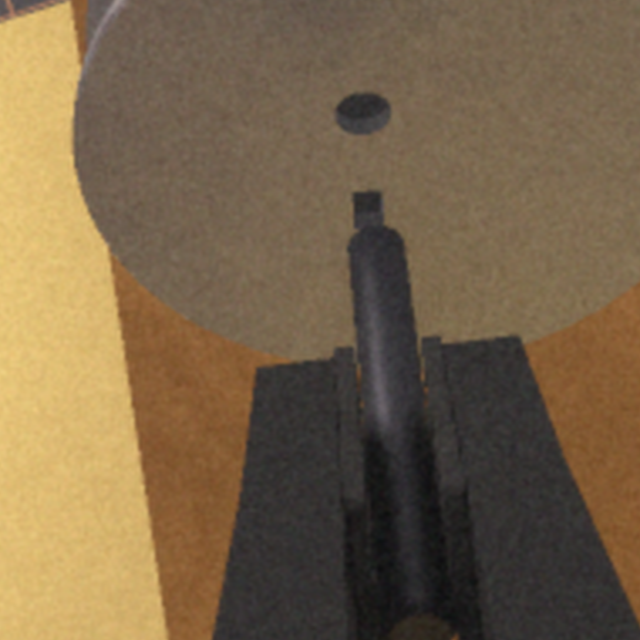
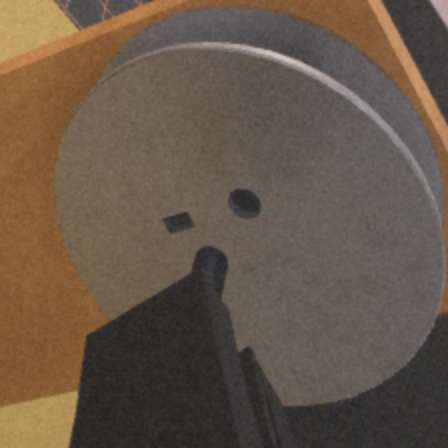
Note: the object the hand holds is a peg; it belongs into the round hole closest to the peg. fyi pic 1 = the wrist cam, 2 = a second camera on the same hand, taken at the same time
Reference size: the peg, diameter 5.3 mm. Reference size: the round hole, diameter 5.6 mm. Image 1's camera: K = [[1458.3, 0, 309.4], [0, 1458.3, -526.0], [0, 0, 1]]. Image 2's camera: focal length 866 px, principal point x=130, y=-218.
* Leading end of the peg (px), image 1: x=375, y=244
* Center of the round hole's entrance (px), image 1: x=363, y=113
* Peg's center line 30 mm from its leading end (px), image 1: x=414, y=585
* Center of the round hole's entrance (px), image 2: x=244, y=203
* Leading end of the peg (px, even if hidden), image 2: x=211, y=260
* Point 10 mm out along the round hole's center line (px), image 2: x=231, y=245
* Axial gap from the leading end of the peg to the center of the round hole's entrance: 12 mm
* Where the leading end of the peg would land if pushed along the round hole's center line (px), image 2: x=229, y=208
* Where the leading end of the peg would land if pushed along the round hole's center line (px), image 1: x=364, y=136
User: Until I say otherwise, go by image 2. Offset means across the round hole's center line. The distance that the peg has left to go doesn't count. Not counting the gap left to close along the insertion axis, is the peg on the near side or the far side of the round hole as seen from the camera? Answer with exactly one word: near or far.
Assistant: far
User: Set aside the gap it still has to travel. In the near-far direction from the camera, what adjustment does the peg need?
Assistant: Move it nearer the camera.
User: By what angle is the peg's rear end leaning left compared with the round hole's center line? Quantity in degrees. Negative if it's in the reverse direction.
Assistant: -3.1
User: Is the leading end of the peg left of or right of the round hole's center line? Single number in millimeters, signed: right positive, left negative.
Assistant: -2
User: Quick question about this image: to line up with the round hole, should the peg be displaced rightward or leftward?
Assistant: It should be displaced rightward.
